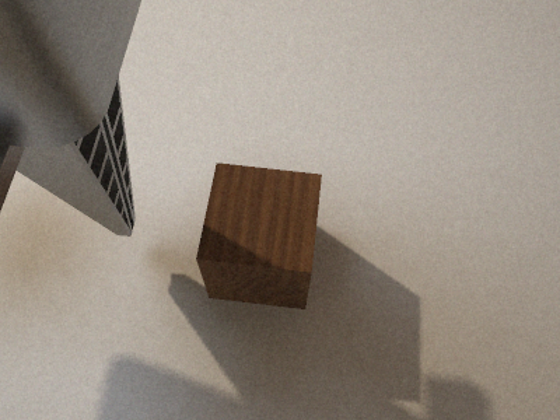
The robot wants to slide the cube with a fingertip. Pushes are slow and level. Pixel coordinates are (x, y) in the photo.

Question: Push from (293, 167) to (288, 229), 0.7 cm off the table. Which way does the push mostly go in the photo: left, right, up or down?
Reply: down

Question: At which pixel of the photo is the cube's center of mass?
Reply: (262, 239)

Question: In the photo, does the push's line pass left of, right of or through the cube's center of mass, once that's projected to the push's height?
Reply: Right of it

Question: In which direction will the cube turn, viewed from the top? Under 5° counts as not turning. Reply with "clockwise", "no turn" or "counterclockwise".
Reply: clockwise
